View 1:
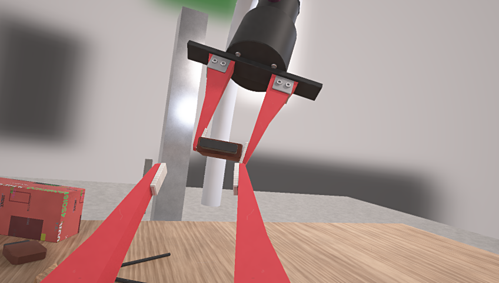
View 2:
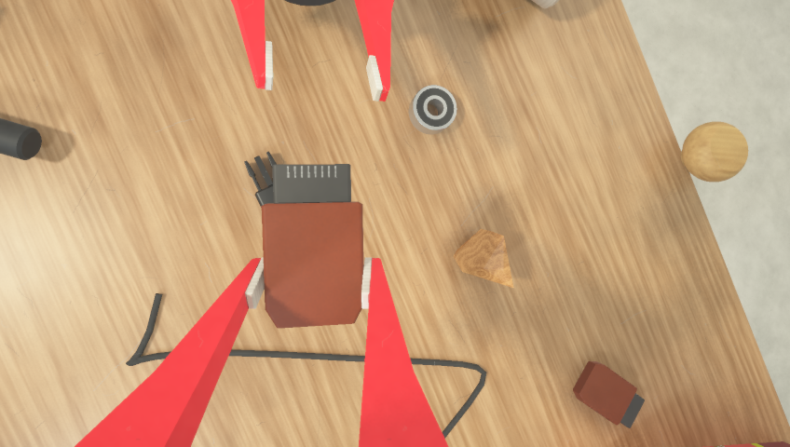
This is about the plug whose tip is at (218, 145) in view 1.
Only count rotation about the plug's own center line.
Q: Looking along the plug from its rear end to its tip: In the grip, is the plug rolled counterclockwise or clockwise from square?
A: clockwise

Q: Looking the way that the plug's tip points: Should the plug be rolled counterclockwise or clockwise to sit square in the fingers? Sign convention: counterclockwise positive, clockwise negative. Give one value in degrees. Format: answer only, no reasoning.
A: +9

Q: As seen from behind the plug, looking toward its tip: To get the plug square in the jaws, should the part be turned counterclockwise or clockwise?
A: counterclockwise

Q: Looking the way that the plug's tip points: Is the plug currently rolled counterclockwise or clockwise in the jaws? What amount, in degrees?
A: clockwise, 9°
